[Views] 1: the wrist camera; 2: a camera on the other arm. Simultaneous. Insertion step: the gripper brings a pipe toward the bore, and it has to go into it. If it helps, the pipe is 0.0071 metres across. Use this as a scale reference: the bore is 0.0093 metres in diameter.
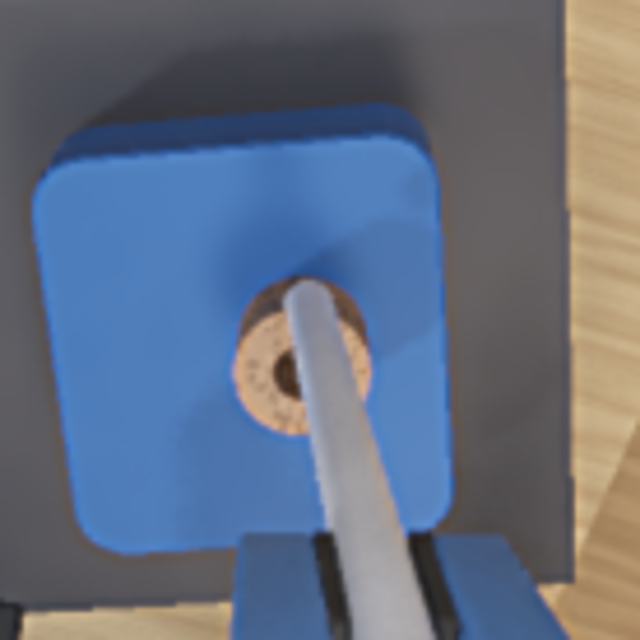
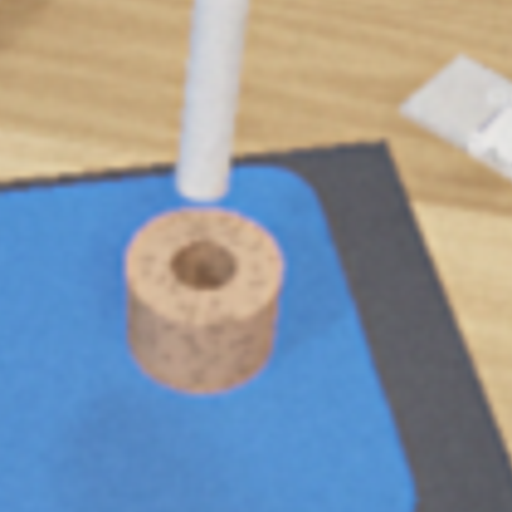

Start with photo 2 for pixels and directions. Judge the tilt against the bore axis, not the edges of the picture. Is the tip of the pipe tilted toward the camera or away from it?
toward
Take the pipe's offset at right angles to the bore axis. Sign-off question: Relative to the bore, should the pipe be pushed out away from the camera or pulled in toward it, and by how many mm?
In toward the camera, 12.8 mm
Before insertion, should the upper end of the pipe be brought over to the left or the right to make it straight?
left
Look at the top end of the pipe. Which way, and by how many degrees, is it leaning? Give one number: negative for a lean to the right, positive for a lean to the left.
-2°
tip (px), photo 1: (308, 302)
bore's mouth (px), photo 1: (302, 373)
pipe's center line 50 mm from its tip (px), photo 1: (332, 401)
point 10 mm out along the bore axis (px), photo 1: (301, 399)
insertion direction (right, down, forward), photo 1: [0.06, -0.38, 0.92]
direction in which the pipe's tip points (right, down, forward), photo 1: [0.00, -0.26, 0.96]
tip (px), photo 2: (201, 184)
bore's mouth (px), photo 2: (204, 264)
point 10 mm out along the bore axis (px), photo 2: (207, 213)
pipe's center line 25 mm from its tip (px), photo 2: (217, 35)
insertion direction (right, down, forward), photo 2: [-0.06, 0.74, 0.66]
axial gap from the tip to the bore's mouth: 2.6 mm
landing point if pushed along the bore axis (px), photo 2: (201, 197)
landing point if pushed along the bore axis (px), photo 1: (308, 297)
